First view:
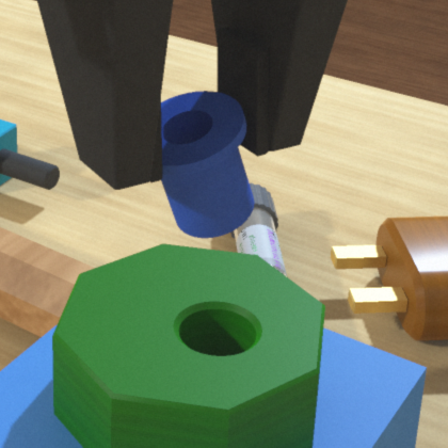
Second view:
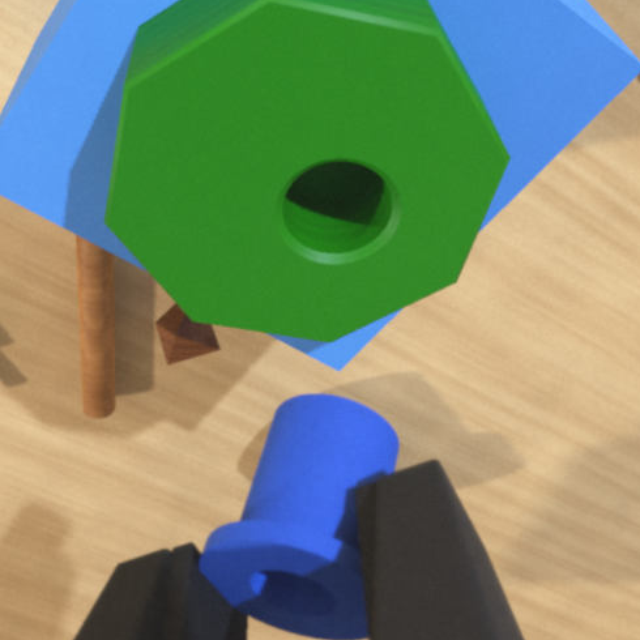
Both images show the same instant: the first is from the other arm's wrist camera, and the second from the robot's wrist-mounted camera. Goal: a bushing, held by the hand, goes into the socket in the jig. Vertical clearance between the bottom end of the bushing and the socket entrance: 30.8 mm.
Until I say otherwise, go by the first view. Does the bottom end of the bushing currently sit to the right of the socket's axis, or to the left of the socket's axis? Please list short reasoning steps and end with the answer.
Leading end at (214, 208), socket at (217, 327)
Gap along the axis ≈ 30.8 mm
Pushed straight in, it lands at (207, 355)
Its miss has a component of 9.0 px left
Scale that way ≈ 5.45 px/mm
Offset = 9.0 / 5.45 = 1.7 mm
=> left

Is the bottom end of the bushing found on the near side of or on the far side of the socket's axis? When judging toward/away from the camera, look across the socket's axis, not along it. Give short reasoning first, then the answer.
The first view: leading end at (214, 208), socket at (217, 327)
The second view: leading end at (335, 433), socket at (338, 213)
Let g be the gap along the axis, d the offset away from the first view's camera, and s the offset to the right in the first view
s ≈ -1.6 mm
In the first view it looks 19.6 mm out along the axis: 0.8 g + 0.6 d = 19.6
In the second view it looks 23.5 mm out along the axis: 0.56 g - 0.8 d + 0.24 s = 23.5
Solving: g = 30.7 mm, d = -8.3 mm
=> near side

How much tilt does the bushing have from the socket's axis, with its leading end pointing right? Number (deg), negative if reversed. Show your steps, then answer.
Leading end at (214, 208)
10 mm back along its center line: (199, 165)
If it were straight, that would be at (216, 157)
The difference has a component of 16.5 px left
At about 6.04 px/mm, that's 16.5 / 6.04 = 2.7 mm
Its rear end leans asin(2.7 / 10) = 16° that way, so its leading end points right
=> 16

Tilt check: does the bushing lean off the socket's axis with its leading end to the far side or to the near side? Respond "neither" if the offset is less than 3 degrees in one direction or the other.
far side

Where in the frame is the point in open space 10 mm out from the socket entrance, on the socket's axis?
(220, 283)

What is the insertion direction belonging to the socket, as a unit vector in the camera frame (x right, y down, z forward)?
[-0.02, 0.92, 0.40]

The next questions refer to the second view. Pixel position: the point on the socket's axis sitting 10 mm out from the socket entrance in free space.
(345, 258)

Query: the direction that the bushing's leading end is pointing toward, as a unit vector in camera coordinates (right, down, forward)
[0.28, -0.68, 0.68]

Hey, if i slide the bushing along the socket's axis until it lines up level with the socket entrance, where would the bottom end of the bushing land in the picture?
(316, 264)

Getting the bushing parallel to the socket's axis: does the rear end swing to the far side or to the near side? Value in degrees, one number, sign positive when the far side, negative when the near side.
-7

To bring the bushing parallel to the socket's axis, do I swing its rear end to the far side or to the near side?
near side
